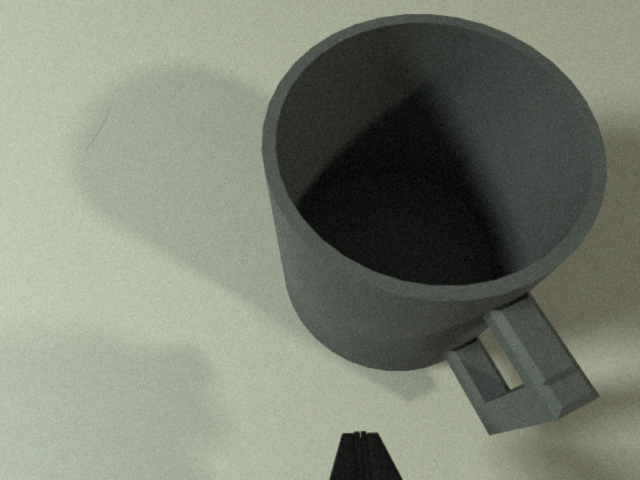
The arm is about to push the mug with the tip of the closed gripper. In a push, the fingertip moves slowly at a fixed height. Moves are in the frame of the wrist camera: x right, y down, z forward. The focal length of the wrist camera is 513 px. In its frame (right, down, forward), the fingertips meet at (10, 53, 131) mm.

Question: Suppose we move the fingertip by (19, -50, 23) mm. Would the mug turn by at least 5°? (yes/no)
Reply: no

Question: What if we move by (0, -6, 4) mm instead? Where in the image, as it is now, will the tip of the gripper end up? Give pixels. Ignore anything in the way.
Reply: (358, 417)
